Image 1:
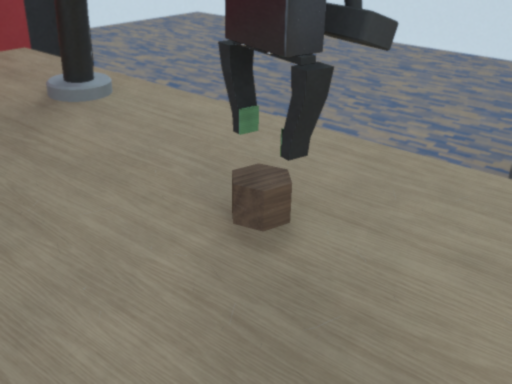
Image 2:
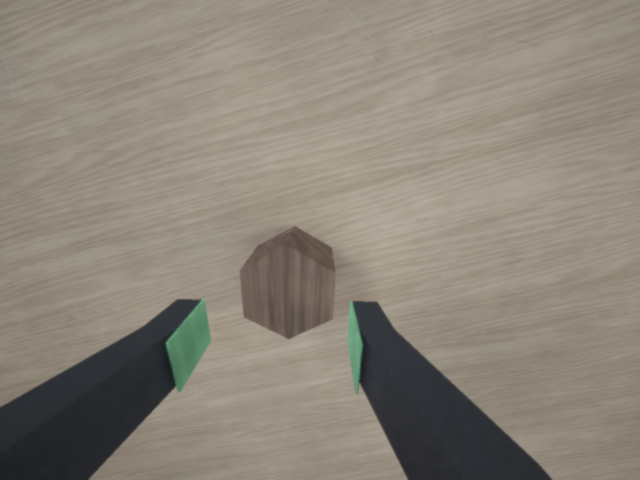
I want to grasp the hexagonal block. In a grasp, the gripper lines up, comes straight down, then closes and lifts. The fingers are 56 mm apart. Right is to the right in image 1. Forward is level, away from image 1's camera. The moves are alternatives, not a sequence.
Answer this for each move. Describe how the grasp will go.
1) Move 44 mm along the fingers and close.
It's held firmly, and lifts cleanly.
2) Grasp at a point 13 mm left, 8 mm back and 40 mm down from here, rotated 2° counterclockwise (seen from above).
It's held firmly, and lifts cleanly.
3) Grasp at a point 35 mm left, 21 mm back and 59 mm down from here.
A finger catches its edge, and pushes it aside.
